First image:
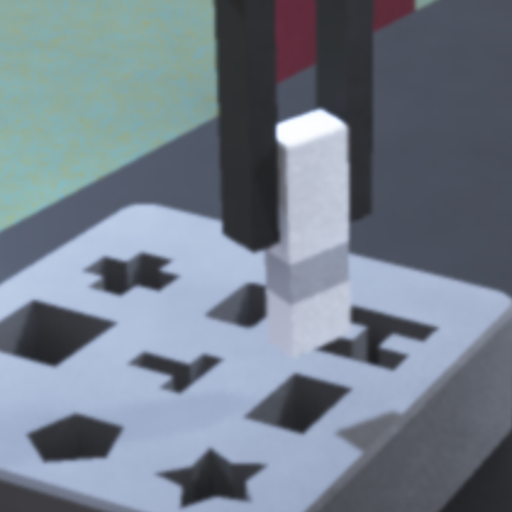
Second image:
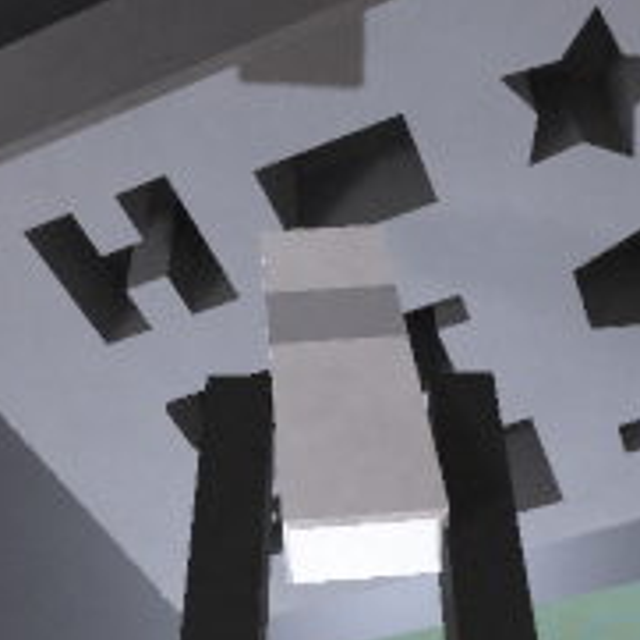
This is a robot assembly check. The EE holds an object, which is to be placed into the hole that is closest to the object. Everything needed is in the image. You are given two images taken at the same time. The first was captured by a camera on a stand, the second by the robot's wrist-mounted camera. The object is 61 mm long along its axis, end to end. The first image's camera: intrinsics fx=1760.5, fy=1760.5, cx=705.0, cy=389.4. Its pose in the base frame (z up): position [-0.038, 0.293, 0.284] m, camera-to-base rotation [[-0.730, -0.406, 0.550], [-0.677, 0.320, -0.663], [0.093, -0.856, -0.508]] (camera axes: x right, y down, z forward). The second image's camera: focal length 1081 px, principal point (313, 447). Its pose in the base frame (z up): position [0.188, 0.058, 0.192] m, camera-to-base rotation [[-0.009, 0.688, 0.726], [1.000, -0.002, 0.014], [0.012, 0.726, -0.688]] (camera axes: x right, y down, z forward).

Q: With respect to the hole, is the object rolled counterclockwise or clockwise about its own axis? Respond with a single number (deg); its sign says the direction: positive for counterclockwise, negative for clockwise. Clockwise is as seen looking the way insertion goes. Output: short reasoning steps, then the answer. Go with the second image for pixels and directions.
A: Across its tip, its midline runs from (267, 258) to (375, 250)
Matched to the hole, that would run from (272, 275) to (371, 233)
So it's rolled about 22° clockwise
Final answer: -22

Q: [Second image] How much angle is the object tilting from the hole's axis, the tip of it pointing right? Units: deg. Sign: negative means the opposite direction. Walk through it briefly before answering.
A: Tip at (321, 254)
50 mm back along its center line: (356, 484)
If it were straight, that would be at (328, 510)
The difference has a component of 29.3 px right
At about 8.52 px/mm, that's 29.3 / 8.52 = 3.4 mm
Its back end leans asin(3.4 / 50) = 4° that way, so its tip points left
Final answer: -4

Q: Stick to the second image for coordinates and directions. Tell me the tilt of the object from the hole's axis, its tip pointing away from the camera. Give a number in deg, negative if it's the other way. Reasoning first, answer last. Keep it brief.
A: If it were straight, the object would be seen about 37° from end-on
It's seen about 32° from end-on
Its back end leans 37 - 32 = 5° toward the camera, so its tip points away from the camera
Final answer: 5
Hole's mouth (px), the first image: (298, 402)
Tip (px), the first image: (309, 338)
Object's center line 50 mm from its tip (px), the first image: (304, 166)
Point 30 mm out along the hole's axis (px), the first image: (295, 299)
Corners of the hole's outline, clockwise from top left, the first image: (242, 417), (294, 372), (353, 388), (303, 434)
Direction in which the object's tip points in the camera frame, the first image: [-0.11, 0.80, 0.59]
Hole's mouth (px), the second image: (346, 186)
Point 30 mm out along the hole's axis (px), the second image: (353, 305)
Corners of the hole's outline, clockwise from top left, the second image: (252, 171), (402, 112), (438, 201), (296, 252)
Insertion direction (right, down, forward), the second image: [-0.01, -0.73, 0.69]
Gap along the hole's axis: 16.9 mm
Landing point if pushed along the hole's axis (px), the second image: (319, 190)
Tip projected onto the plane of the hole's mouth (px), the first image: (310, 396)

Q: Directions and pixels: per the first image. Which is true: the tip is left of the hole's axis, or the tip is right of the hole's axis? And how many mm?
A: Right, 3.1 mm

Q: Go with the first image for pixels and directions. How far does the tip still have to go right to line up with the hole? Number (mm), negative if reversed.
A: -3.1
